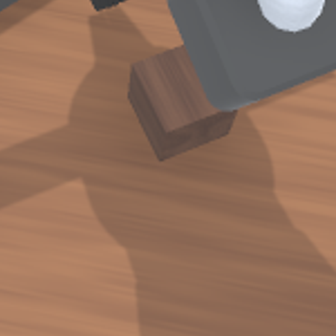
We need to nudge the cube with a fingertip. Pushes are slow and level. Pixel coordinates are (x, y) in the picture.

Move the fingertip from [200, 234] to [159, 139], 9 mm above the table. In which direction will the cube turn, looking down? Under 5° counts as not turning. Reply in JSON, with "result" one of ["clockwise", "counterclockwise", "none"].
{"result": "clockwise"}

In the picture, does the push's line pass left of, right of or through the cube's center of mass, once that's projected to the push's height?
Left of it

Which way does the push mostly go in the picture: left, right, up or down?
up
